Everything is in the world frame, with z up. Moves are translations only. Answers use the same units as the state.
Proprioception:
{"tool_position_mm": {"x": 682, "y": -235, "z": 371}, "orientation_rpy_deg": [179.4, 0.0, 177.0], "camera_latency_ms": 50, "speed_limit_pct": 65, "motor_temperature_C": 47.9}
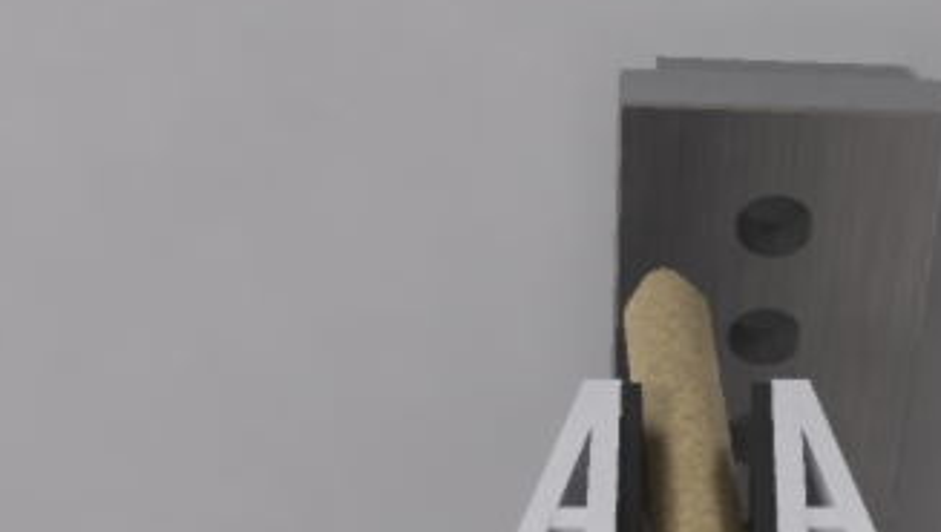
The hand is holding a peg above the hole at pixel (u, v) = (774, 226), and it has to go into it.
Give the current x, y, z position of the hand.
{"x": 682, "y": -235, "z": 371}
